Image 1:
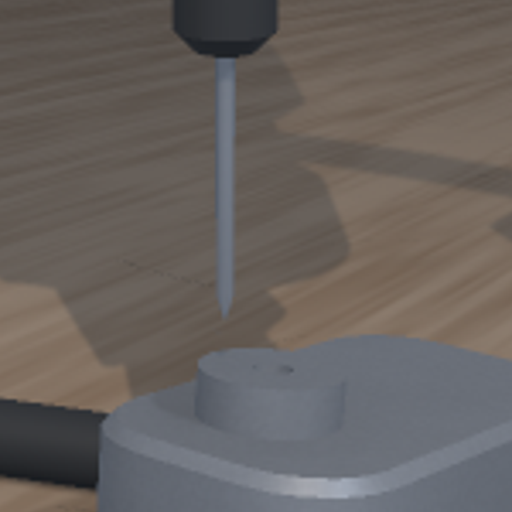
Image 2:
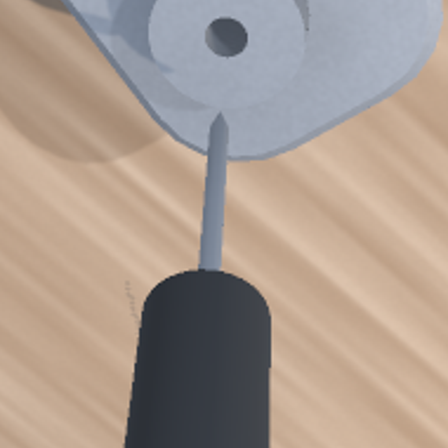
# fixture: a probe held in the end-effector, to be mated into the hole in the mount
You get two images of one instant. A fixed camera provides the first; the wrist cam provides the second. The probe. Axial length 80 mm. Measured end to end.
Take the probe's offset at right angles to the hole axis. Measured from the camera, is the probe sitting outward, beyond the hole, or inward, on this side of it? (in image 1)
Inward

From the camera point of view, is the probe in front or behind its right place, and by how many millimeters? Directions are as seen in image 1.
In front, 2 mm

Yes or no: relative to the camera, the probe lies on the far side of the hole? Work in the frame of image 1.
No

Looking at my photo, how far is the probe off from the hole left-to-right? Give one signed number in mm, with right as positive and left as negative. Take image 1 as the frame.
-5 mm

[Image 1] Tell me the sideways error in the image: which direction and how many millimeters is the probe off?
Left, 5 mm

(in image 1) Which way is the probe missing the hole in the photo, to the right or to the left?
It's missing it to the left.

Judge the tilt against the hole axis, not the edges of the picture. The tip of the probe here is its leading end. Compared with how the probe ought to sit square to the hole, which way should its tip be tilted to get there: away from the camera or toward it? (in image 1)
Toward it

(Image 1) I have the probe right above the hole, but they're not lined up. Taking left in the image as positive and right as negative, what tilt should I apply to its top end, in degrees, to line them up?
-4°

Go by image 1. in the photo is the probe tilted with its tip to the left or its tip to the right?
right

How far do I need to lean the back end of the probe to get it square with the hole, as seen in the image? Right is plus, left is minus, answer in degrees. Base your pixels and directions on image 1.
4°
